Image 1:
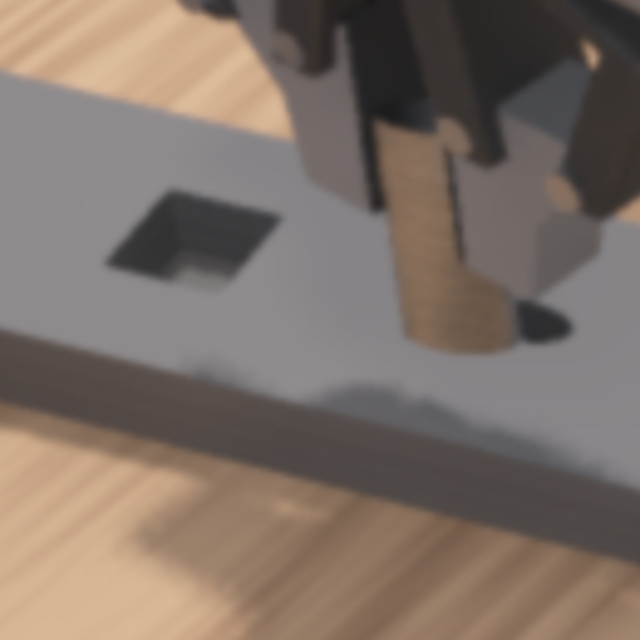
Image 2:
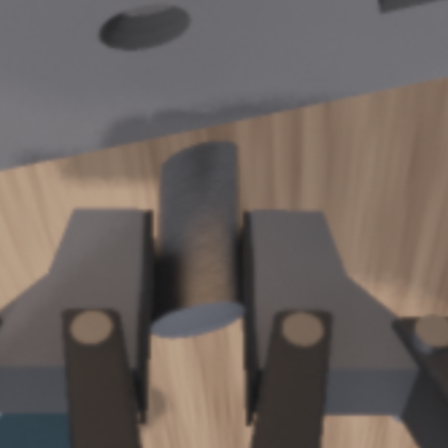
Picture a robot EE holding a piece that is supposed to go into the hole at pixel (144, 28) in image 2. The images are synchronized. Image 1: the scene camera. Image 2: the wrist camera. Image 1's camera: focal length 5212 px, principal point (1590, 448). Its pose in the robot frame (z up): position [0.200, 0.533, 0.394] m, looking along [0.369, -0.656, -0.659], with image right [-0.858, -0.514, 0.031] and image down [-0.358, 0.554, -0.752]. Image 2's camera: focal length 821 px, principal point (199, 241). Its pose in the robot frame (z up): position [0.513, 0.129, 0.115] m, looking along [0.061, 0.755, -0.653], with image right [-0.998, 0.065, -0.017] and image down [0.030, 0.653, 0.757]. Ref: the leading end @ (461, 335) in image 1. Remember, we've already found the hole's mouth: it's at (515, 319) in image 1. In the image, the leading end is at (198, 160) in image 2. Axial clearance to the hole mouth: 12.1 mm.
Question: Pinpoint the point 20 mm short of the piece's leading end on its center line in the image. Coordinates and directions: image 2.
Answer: (197, 260)

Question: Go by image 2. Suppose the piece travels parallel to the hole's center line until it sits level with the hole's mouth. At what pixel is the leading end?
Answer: (199, 108)

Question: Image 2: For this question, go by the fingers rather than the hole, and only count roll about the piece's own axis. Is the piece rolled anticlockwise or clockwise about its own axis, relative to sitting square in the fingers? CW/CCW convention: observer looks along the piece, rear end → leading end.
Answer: Anticlockwise

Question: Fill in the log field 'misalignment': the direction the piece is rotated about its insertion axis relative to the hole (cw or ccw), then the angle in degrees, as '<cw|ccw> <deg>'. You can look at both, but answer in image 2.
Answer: ccw 10

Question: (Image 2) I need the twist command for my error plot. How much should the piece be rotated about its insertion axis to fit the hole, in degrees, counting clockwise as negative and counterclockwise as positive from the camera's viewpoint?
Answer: -10°

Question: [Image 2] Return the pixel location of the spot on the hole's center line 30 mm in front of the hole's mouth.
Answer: (129, 168)

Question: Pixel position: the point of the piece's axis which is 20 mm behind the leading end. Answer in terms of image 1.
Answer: (442, 192)

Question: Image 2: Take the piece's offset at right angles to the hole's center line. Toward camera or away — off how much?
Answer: 14.7 mm away from the camera.

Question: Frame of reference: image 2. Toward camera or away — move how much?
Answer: 14.7 mm toward the camera.

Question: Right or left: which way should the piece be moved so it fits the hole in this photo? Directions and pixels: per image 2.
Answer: left

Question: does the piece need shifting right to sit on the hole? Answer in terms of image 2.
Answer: no

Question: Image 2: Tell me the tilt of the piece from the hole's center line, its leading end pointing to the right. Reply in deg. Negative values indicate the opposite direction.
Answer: -1

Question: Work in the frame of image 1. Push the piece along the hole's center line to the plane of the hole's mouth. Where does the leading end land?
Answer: (473, 419)

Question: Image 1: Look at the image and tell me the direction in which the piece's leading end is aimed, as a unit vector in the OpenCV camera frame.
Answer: [-0.04, 0.75, 0.66]

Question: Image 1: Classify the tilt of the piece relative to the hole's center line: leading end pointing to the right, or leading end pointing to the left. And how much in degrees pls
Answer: 1 degree left
